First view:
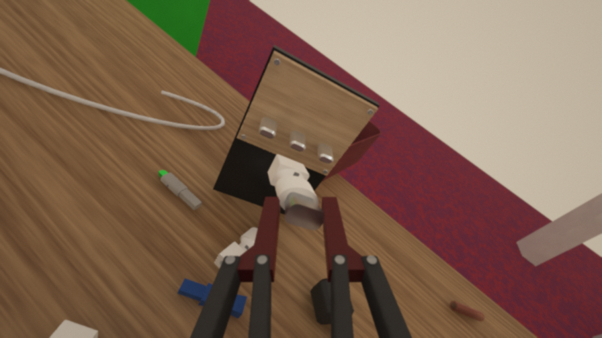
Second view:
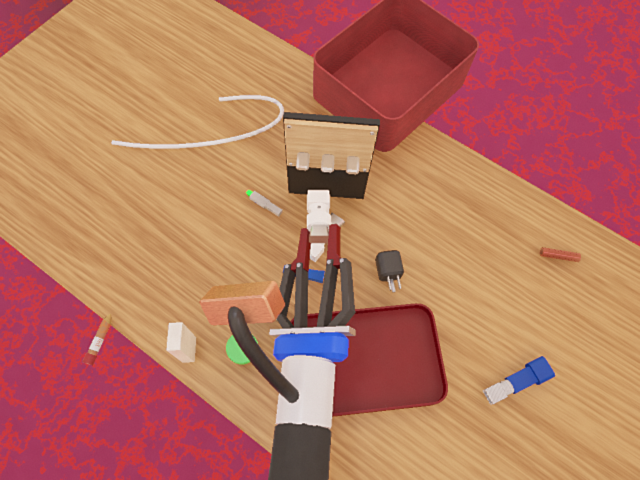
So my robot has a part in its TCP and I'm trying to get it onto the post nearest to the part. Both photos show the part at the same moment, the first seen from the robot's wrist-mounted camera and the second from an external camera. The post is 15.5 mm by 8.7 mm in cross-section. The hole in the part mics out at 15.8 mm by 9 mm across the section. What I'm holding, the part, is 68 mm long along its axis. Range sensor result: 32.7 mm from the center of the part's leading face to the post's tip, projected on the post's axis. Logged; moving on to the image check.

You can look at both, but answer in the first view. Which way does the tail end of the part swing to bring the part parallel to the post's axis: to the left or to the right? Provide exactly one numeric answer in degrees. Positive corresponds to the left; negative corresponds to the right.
12
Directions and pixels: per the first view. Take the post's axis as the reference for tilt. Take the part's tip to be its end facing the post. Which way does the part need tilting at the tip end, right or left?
Right
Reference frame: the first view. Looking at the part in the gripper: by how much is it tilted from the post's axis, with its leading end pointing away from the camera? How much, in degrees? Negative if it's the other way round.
14
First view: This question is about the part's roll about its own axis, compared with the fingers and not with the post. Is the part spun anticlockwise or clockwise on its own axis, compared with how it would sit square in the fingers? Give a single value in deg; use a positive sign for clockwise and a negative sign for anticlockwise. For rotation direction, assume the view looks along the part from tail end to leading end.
28
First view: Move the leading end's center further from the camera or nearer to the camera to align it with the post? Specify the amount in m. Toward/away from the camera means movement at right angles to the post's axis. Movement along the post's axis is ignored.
Further, 0.0001 m
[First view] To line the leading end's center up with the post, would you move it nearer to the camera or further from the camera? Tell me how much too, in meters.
Further, 0.0001 m
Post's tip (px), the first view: (297, 147)
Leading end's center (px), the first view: (285, 168)
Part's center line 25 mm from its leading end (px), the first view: (291, 182)
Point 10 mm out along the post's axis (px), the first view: (297, 153)
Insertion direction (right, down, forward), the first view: [0.00, -0.62, 0.79]
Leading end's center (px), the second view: (318, 195)
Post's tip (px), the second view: (327, 170)
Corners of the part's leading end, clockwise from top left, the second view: (307, 190), (329, 190), (328, 201), (307, 201)
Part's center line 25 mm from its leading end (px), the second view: (318, 211)
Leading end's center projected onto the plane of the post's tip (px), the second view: (320, 171)
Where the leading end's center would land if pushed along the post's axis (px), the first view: (287, 146)
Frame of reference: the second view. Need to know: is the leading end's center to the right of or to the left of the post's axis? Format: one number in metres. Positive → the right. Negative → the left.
-0.0082
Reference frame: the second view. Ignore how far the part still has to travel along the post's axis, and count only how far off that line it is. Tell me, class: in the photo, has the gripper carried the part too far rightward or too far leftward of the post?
It has carried it too far leftward.
